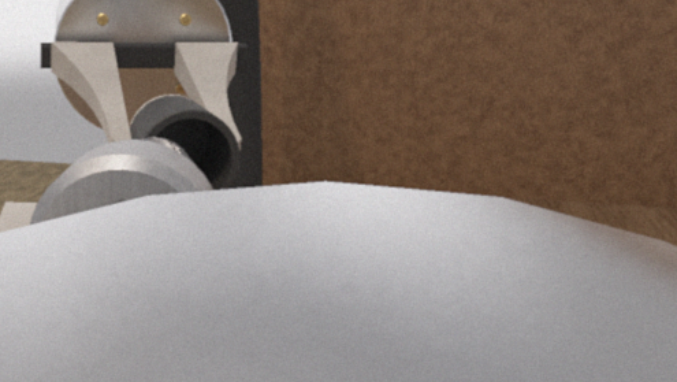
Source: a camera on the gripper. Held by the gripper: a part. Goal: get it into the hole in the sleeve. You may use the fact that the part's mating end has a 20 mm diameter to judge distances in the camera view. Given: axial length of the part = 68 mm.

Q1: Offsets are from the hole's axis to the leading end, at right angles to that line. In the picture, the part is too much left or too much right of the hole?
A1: Too much left
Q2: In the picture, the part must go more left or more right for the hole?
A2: More right
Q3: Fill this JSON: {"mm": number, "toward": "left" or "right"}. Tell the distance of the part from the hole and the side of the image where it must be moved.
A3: {"mm": 10.2, "toward": "right"}
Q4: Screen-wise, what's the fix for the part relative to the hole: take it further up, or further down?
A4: Take it further up on the screen.
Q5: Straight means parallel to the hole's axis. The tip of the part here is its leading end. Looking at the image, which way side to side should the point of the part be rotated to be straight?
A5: Left
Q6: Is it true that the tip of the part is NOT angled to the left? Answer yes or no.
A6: yes
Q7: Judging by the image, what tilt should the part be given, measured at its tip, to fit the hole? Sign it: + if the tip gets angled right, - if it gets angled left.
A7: -10.6°
